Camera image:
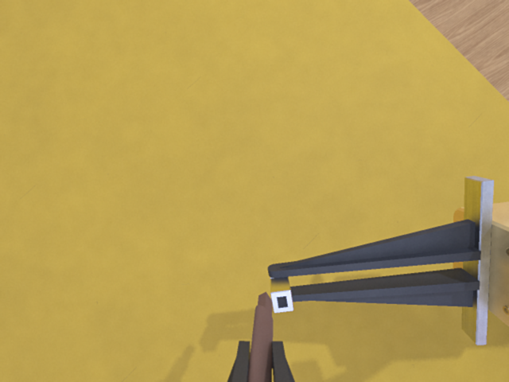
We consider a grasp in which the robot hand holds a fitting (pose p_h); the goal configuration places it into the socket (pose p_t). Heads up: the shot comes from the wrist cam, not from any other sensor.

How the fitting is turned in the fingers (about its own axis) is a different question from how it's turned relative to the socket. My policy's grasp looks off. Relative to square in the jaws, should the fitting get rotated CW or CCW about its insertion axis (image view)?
CW

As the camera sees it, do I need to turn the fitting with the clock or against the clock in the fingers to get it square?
with

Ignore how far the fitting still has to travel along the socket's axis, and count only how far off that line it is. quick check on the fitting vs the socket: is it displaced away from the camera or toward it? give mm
toward the camera, 8 mm

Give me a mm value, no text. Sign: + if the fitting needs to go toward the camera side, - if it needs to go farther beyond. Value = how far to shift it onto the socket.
-8

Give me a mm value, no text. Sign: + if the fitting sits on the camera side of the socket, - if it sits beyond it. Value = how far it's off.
8

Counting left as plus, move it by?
-9 mm

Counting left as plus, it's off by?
9 mm

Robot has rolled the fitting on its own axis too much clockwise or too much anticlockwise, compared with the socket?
anticlockwise

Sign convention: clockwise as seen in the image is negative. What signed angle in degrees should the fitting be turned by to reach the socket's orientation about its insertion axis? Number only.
-22

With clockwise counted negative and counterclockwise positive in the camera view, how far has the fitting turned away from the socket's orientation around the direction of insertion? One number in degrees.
+22°

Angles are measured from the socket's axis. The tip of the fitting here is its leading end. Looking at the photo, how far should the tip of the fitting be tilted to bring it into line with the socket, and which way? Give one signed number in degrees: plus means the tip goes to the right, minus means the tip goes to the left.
-3°

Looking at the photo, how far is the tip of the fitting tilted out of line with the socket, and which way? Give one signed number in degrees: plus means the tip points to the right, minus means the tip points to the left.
3°

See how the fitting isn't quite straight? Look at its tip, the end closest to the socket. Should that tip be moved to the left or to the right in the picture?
Left
